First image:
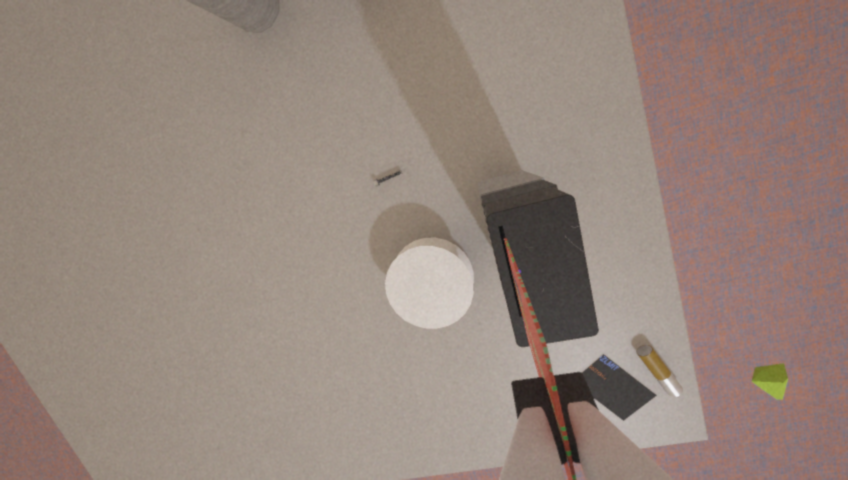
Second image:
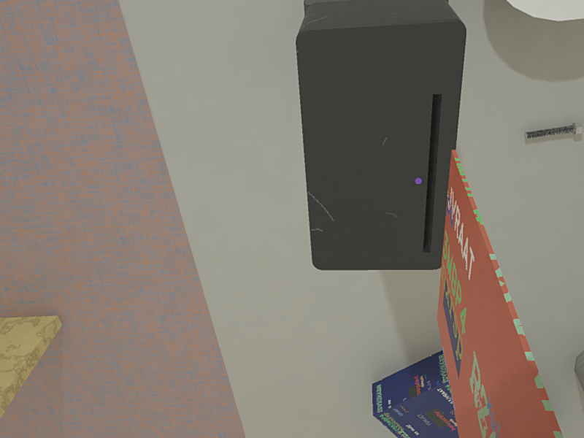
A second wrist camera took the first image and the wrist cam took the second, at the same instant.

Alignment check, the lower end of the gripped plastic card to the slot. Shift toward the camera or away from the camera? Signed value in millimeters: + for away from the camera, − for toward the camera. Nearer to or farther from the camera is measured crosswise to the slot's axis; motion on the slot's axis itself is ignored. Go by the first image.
2.0
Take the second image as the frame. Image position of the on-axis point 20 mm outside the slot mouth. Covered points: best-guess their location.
(440, 213)
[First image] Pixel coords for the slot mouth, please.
(511, 272)
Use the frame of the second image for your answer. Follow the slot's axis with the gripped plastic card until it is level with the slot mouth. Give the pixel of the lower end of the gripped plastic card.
(431, 186)
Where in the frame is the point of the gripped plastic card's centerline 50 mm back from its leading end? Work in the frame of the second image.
(482, 390)
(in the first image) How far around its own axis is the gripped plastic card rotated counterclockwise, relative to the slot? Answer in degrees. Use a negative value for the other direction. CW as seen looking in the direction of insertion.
0
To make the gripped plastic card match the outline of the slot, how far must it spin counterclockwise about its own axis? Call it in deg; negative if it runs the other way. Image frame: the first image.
0
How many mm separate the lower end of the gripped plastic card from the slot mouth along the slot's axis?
31.7 mm
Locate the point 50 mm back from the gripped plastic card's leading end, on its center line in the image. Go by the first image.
(538, 356)
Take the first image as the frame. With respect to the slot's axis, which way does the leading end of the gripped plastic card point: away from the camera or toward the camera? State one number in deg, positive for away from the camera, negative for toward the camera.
0
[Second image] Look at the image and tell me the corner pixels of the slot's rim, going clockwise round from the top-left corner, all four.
(432, 94), (442, 93), (430, 252), (422, 252)
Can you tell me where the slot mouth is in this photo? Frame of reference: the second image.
(431, 180)
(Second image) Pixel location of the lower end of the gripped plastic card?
(445, 242)
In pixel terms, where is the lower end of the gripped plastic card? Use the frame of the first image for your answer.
(518, 292)
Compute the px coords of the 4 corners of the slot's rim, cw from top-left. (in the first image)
(498, 226), (502, 225), (524, 316), (519, 317)
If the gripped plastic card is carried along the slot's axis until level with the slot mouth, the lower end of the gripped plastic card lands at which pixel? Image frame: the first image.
(510, 269)
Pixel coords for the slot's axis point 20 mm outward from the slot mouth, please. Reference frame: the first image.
(515, 286)
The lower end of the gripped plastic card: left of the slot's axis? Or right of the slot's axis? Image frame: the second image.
left
